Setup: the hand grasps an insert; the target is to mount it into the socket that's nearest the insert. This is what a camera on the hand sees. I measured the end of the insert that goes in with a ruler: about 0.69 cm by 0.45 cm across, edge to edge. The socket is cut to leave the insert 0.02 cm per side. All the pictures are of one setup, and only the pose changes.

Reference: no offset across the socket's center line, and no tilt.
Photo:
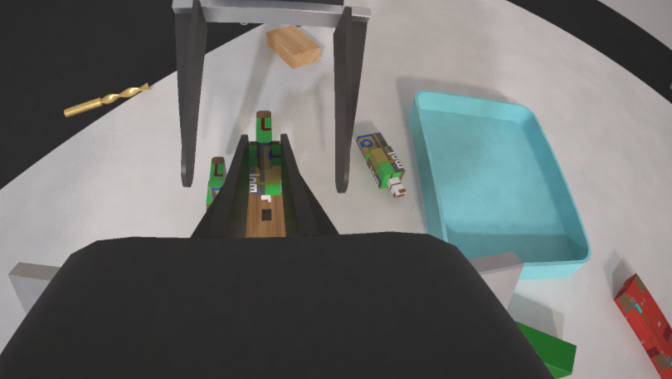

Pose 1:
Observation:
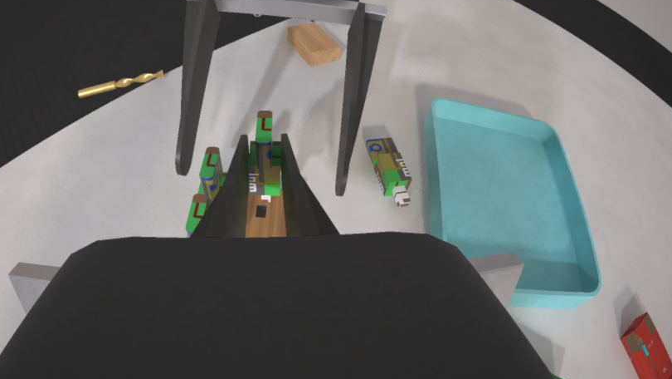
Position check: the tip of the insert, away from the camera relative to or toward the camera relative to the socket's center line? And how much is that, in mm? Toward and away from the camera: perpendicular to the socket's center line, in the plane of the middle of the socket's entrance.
away, 1.5 mm
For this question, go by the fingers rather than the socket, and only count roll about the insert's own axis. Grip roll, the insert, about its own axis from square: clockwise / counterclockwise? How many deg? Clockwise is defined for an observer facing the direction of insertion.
clockwise, 3°
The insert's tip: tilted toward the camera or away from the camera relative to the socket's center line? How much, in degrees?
0°
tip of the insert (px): [266, 197]
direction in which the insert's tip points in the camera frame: [-0.01, 0.66, 0.75]
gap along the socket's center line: 10.9 mm

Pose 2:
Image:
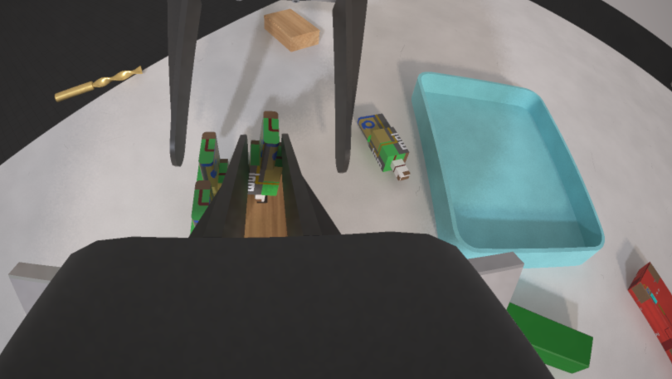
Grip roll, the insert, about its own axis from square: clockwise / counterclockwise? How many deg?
0°
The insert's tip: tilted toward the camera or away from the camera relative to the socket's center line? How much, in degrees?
away, 1°
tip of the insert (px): [259, 196]
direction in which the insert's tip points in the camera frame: [-0.13, 0.65, 0.75]
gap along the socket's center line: 0.4 mm

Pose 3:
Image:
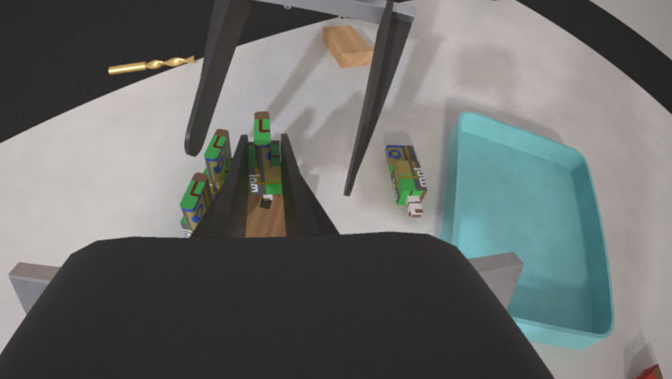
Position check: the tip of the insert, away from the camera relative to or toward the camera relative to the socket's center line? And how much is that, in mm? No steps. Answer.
away, 1.2 mm
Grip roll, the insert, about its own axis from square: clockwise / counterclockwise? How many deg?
0°
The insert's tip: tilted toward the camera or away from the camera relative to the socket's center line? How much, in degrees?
away, 3°
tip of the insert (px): [268, 195]
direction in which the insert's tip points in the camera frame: [0.03, 0.63, 0.78]
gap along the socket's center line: 4.5 mm

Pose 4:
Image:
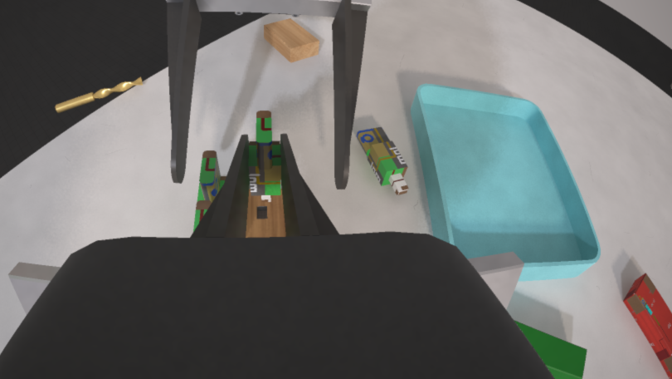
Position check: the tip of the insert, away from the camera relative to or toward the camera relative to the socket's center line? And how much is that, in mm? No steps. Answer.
away, 4.5 mm
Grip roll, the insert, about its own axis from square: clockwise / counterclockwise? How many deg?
0°
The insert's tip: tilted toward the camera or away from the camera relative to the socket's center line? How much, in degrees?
0°
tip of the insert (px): [266, 197]
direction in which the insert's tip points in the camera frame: [-0.01, 0.66, 0.75]
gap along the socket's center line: 7.4 mm

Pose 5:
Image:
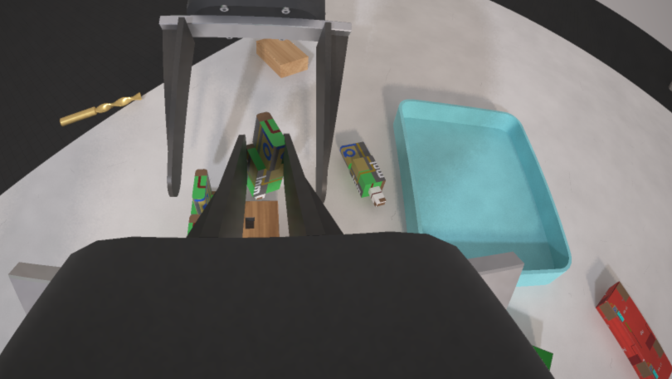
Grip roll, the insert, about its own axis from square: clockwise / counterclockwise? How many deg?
counterclockwise, 24°
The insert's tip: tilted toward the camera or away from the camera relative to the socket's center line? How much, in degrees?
away, 4°
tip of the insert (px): [257, 194]
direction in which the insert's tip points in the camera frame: [-0.15, 0.61, 0.78]
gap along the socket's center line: 27.8 mm

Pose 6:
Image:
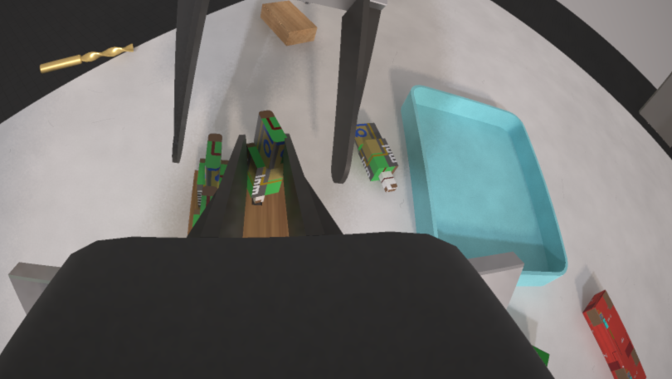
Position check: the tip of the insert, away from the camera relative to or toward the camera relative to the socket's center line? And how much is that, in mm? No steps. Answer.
toward, 1.3 mm
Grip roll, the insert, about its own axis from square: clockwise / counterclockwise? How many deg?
counterclockwise, 20°
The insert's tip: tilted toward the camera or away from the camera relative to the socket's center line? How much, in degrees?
toward, 6°
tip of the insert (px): [256, 197]
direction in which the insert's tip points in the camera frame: [-0.17, 0.67, 0.72]
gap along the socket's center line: 3.0 mm

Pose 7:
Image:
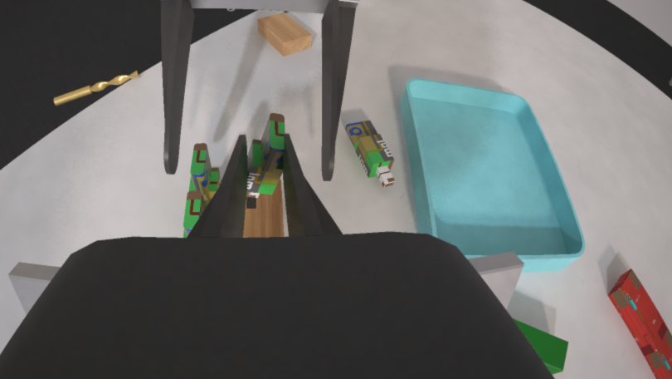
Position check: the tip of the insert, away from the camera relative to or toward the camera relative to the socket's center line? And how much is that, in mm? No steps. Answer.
toward, 1.0 mm
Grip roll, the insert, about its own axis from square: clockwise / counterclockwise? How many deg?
0°
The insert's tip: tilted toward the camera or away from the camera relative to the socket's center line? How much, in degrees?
away, 5°
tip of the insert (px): [253, 192]
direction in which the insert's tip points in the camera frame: [-0.25, 0.57, 0.78]
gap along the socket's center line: 11.4 mm
